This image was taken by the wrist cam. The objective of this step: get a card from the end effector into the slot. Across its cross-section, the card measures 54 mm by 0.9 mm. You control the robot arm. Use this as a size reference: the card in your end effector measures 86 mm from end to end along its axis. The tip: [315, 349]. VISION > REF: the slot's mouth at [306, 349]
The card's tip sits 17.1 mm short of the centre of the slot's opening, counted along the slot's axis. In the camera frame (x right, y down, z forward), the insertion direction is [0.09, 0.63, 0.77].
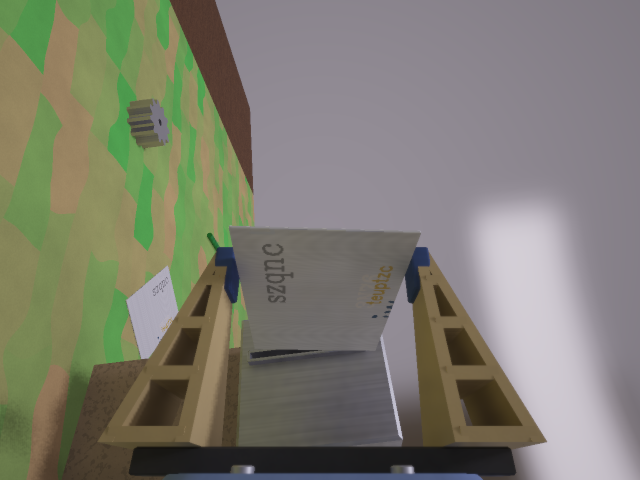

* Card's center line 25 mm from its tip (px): [317, 324]
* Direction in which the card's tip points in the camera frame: [-0.05, 0.61, 0.79]
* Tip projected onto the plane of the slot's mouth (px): [319, 363]

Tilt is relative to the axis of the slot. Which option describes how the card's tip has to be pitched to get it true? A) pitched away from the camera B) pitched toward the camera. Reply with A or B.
B

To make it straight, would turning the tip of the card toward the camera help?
Yes

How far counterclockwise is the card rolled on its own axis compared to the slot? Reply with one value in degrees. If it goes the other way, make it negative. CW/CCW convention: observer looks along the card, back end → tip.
-5

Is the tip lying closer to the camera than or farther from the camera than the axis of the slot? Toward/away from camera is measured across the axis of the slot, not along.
Closer
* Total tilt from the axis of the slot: 8°
